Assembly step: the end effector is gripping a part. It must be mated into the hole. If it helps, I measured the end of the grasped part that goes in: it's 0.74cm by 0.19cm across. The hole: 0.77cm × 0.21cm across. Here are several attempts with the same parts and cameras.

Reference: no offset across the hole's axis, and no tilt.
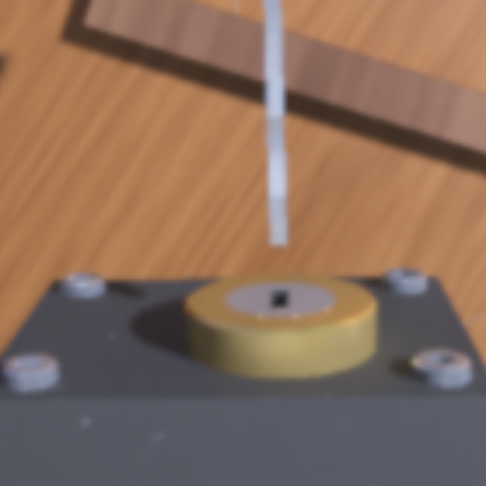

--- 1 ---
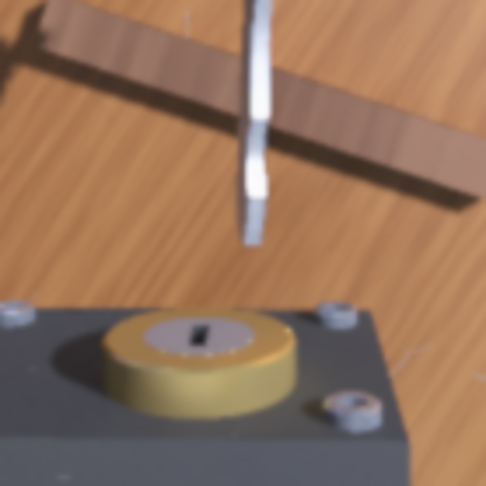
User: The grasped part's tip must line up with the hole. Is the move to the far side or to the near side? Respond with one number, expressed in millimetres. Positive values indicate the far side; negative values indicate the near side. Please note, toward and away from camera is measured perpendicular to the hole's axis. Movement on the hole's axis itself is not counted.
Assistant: -0.6
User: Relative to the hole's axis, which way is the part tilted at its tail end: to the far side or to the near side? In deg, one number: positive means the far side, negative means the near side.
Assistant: 0
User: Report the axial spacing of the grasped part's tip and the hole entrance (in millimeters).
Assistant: 10.9 mm

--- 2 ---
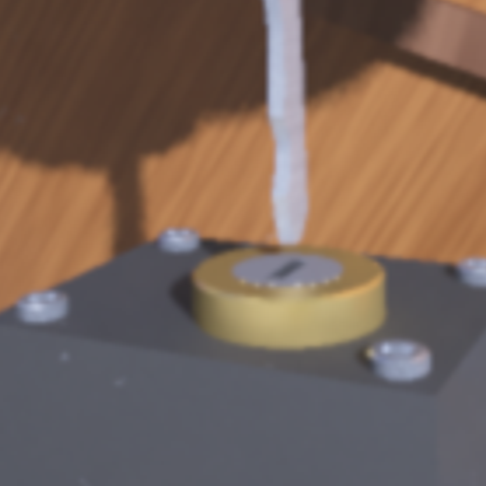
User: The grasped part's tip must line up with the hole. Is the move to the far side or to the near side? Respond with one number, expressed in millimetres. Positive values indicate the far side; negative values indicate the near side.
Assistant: -2.2
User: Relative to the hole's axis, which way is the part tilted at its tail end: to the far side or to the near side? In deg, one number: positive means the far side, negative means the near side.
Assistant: -1
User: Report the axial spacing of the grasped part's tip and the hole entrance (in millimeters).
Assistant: 2.9 mm

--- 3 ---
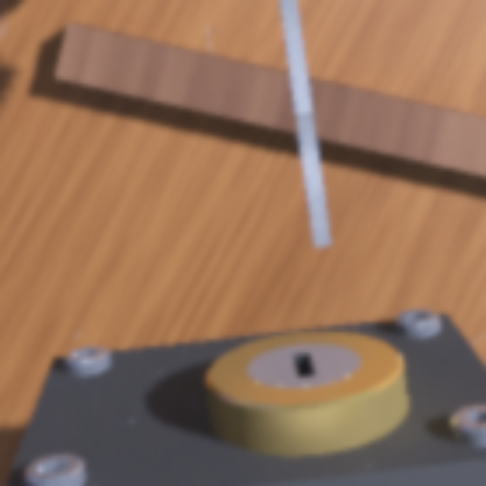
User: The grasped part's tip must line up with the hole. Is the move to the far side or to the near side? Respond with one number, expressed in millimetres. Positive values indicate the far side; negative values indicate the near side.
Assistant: -1.0
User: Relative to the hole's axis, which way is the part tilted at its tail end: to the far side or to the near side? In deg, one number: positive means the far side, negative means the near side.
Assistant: 5
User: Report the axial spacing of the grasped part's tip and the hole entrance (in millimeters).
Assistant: 13.5 mm

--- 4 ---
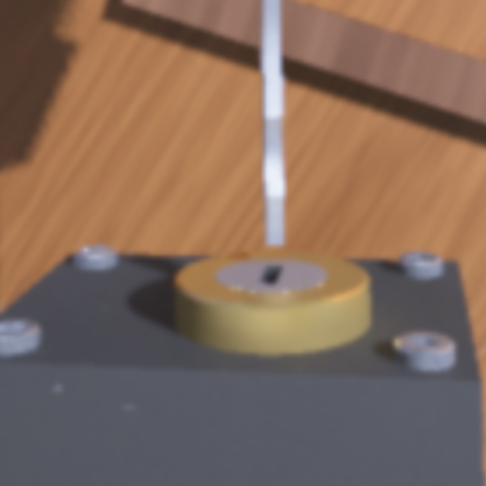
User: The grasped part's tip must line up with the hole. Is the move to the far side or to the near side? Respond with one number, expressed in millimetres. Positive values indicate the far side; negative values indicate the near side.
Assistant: -3.3
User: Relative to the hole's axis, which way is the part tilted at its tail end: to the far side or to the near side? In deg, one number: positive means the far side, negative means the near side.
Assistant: 0
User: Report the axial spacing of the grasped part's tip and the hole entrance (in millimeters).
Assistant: 3.0 mm

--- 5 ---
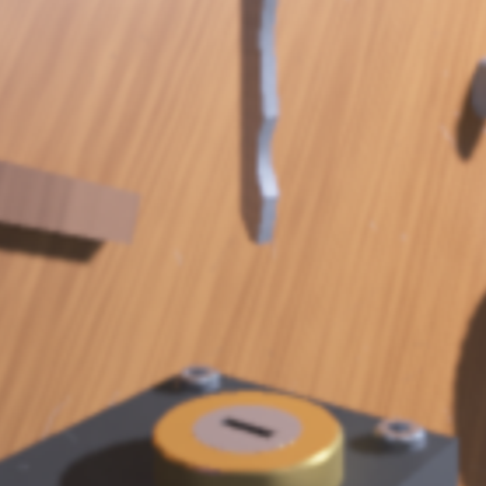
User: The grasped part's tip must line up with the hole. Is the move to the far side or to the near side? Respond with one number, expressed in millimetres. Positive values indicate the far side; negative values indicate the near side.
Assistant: 0.6
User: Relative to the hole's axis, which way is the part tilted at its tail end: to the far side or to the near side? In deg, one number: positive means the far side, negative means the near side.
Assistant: -1
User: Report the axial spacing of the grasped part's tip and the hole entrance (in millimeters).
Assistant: 22.9 mm

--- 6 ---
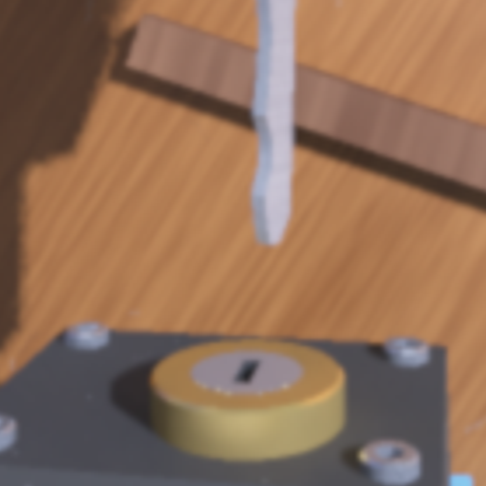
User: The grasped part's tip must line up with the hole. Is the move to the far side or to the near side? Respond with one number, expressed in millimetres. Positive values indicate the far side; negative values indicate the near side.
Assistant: -2.2
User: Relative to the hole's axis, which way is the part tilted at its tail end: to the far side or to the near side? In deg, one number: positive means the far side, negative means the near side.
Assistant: -1
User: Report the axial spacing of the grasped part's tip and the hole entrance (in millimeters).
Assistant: 14.8 mm

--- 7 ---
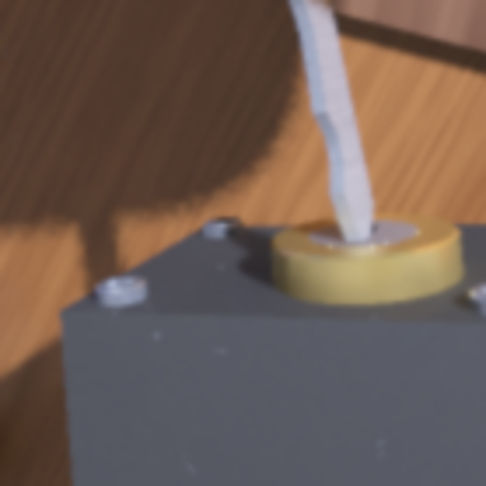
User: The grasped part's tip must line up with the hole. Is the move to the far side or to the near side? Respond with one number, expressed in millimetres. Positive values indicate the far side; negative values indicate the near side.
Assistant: 4.1
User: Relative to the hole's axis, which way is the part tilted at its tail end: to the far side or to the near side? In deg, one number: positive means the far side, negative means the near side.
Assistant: 1
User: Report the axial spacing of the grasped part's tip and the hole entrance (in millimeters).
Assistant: 0.3 mm
